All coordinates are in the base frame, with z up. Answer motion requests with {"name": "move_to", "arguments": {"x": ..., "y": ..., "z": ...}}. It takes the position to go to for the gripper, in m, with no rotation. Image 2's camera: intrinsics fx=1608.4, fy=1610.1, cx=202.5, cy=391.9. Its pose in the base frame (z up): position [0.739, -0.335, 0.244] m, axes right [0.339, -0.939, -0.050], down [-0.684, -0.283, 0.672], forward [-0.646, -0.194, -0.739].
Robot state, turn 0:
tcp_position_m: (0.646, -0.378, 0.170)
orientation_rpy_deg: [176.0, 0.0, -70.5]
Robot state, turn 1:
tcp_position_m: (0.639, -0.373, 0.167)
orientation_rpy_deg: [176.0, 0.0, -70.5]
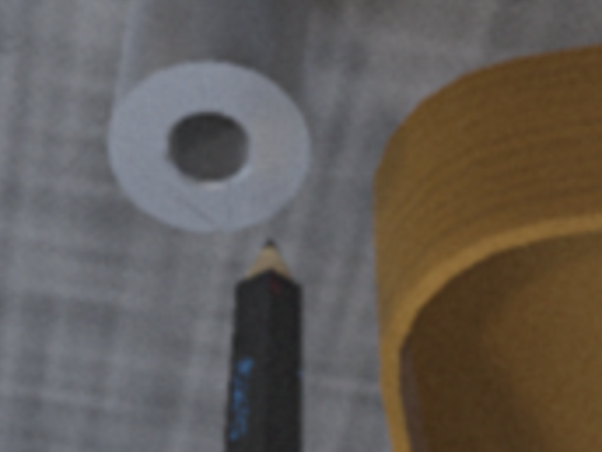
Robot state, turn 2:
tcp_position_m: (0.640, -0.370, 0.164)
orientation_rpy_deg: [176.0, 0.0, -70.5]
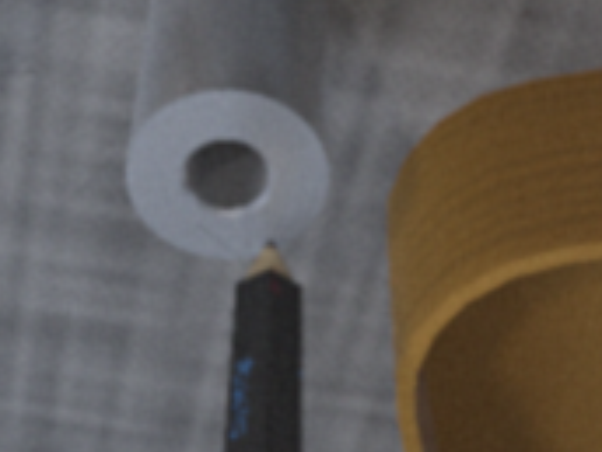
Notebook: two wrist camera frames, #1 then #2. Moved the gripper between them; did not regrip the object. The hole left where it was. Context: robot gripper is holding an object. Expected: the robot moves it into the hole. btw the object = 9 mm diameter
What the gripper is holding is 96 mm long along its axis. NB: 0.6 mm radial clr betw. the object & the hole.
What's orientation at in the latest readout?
[176.0, 0.0, -70.5]

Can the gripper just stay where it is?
{"name": "move_to", "arguments": {"x": 0.640, "y": -0.370, "z": 0.164}}

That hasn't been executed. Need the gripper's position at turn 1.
(0.639, -0.373, 0.167)
